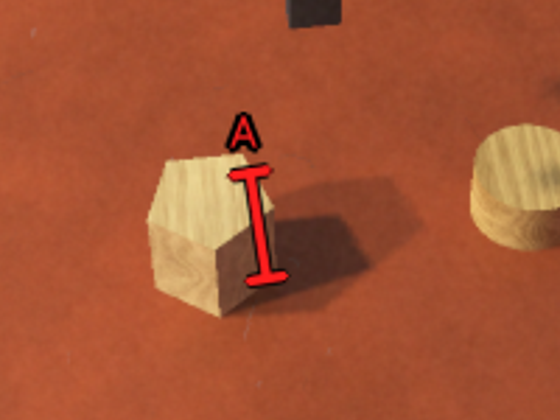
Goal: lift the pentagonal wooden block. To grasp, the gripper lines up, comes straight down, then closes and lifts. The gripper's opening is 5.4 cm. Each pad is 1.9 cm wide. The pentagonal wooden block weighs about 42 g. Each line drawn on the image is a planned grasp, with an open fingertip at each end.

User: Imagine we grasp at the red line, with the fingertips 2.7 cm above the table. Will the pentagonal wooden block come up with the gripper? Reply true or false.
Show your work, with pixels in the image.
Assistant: Open fingertips: (250, 173) and (266, 278)
Way in: clear.
The fingers overlap it by 1.7 cm from their tips.
Width at the pads: 3.8 cm
Once gripped, the pads press on it about 20° from head-on.
Weight: about 42 g
Center of mass: (211, 232), 1.7 cm horizontally from the middle of where it's gripped
The pads can hold that.
Answer: true
